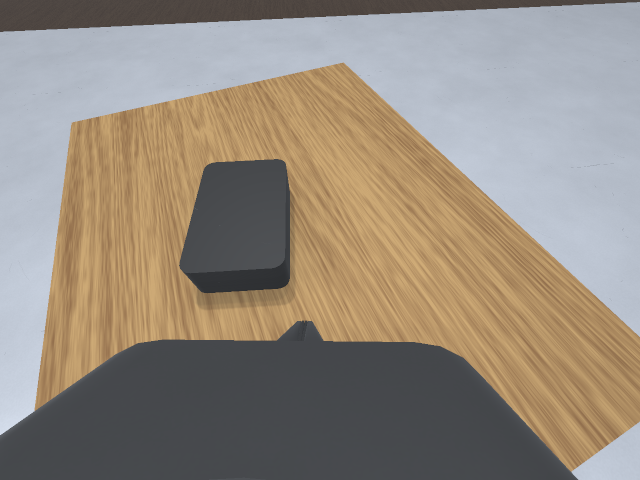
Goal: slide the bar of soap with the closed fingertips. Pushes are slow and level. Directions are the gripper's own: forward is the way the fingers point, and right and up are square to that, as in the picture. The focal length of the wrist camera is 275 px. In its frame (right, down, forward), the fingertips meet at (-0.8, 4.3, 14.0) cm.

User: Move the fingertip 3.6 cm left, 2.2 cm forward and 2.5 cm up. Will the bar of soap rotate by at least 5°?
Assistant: Yes.
